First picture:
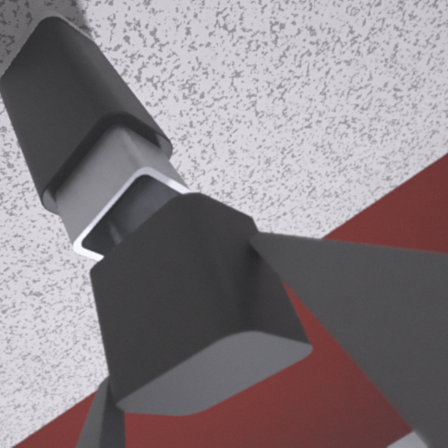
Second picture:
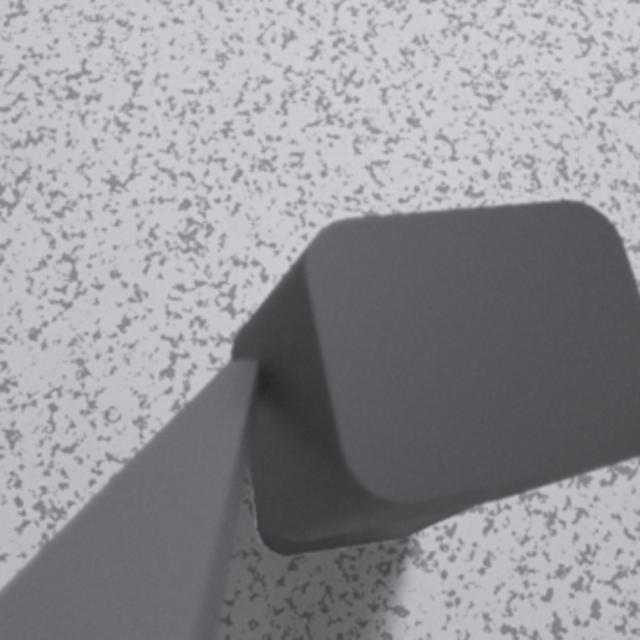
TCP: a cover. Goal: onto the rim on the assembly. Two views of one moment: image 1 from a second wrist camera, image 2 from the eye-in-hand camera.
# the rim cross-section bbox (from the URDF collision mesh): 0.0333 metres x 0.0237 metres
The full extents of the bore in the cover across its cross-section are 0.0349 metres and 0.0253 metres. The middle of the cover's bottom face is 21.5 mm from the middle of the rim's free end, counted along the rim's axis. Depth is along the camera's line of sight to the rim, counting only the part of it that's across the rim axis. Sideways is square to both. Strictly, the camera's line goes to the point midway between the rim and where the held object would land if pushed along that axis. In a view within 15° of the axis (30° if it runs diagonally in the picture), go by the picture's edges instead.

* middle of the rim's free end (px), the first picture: (133, 221)
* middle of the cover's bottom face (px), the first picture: (170, 249)
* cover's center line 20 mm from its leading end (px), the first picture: (193, 321)
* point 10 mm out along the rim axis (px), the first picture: (146, 244)
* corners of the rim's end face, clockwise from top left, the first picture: (143, 163), (197, 194), (126, 270), (68, 249)
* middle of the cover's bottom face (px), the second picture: (381, 408)
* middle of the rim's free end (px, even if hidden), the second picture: (404, 395)
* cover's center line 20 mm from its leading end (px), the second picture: (443, 369)
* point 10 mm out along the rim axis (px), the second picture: (416, 381)
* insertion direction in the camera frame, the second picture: [-0.11, 0.40, 0.91]
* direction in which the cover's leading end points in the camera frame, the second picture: [-0.31, 0.41, 0.86]
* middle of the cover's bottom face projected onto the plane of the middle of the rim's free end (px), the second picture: (360, 435)
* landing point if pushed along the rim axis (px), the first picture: (139, 196)

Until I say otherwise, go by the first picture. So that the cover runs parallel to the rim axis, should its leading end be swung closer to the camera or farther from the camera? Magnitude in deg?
6° farther

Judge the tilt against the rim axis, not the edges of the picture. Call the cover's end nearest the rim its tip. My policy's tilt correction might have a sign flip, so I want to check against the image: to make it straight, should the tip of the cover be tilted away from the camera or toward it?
The tip should be tilted away from the camera.

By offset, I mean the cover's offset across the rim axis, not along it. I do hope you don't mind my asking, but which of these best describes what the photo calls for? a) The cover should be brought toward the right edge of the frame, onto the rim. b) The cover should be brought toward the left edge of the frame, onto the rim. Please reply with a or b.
b

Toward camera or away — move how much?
7.8 mm away from the camera.

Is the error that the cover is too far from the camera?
No

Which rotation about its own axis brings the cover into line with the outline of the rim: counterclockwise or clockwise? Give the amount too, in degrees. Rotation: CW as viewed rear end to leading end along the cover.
4° clockwise

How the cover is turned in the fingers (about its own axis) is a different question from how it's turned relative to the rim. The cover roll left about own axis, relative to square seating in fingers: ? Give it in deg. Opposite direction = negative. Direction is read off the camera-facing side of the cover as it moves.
13

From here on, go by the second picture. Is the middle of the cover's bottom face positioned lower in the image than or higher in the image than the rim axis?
lower
